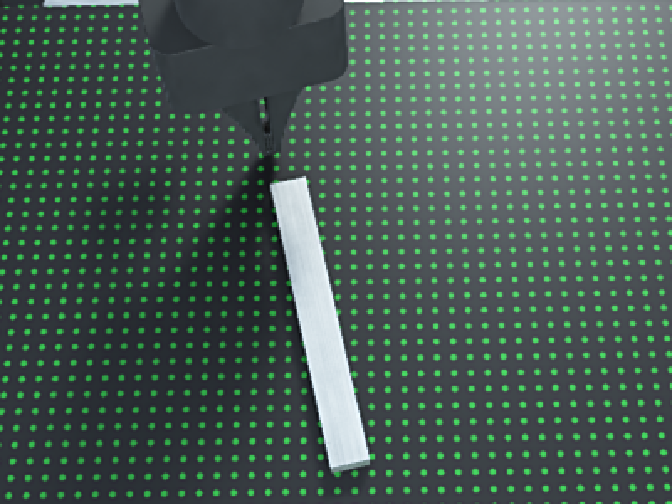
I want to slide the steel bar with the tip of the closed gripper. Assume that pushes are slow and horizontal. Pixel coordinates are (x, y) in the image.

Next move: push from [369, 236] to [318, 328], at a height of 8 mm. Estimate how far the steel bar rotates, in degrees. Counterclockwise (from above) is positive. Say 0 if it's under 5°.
0
